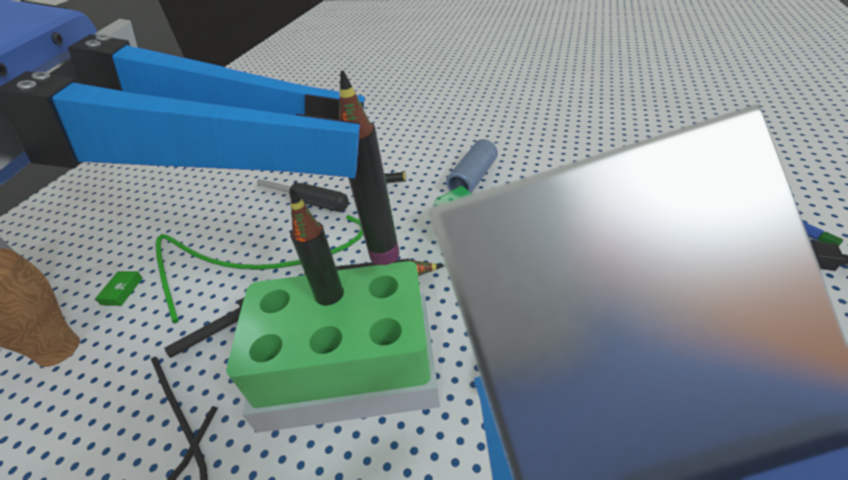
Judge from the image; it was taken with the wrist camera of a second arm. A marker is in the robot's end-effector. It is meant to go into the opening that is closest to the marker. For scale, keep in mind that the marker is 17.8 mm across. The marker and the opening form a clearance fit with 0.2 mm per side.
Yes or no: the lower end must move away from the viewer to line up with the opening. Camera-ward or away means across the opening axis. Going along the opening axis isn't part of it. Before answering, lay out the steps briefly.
Lower end at [384, 255], opening at [383, 286]
Gap along the axis ≈ 22.3 mm
Pushed straight in, it lands at [390, 281]
Its miss has a component of 4.0 px away from the viewer
Scale that way ≈ 1.22 px/mm
Offset = 4.0 / 1.22 = 3.3 mm
Final answer: no
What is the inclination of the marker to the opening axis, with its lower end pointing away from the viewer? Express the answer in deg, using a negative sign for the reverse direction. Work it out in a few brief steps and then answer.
If it were straight, the marker would be seen about 46° from end-on
It's seen about 45° from end-on
Its top leans 46 - 45 = 1° toward the viewer, so its lower end points away from the viewer
Final answer: 1
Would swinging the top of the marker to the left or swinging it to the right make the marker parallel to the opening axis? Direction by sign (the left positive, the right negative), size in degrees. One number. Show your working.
Lower end at [384, 255]
50 mm back along its center line: [368, 186]
If it were straight, that would be at [370, 184]
The difference has a component of 1.7 px to the left
At about 2.01 px/mm, that's 1.7 / 2.01 = 0.8 mm
Its top leans asin(0.8 / 50) = 1° that way, so its lower end points to the right
Final answer: -1
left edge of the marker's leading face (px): [371, 258]
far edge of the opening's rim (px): [381, 275]
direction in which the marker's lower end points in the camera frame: [0.09, 0.71, 0.70]
